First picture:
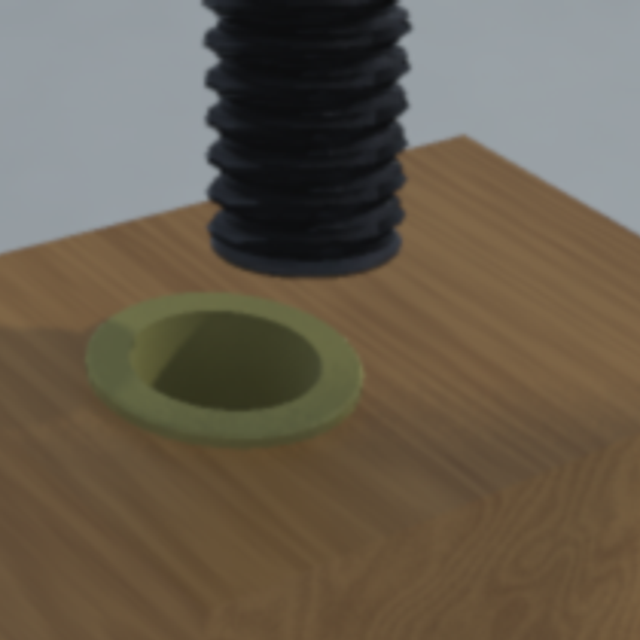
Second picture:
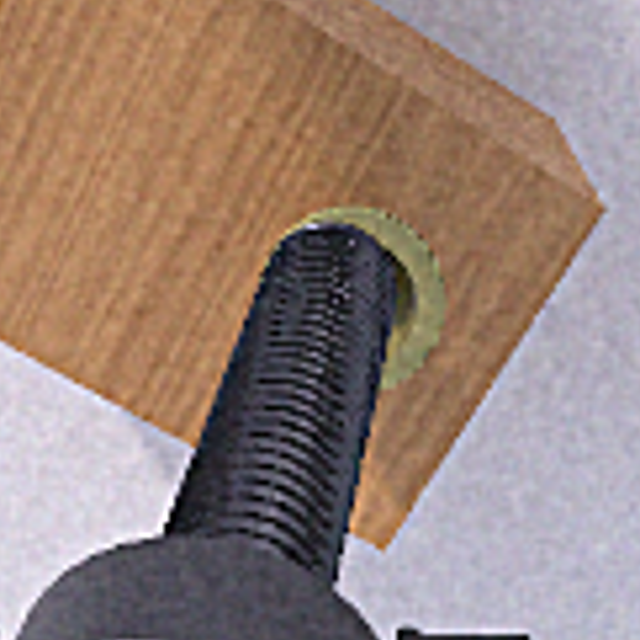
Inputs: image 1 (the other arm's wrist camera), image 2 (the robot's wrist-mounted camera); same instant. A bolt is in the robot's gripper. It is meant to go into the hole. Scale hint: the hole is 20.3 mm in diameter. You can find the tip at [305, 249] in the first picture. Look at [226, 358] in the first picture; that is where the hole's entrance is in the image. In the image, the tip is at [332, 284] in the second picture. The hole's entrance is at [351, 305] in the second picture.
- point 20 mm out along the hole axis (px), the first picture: [237, 172]
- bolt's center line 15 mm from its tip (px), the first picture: [306, 89]
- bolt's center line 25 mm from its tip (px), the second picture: [309, 358]
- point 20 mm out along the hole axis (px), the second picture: [351, 344]
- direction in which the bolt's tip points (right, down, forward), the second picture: [0.11, -0.59, 0.80]
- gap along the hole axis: 13 mm
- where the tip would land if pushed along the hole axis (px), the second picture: [333, 261]
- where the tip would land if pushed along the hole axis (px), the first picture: [294, 363]

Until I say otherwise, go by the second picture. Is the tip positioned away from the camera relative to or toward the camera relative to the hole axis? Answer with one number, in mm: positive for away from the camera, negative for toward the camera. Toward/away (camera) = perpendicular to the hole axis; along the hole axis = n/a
-7

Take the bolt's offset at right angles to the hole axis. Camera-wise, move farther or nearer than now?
Farther

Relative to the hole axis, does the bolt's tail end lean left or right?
left

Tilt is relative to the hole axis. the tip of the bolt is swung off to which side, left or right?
right

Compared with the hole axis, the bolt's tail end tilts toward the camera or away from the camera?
away

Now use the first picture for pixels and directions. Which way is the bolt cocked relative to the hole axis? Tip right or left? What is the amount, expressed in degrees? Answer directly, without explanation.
right, 5 degrees

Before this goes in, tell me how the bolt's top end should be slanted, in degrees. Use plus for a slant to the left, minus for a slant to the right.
-5°
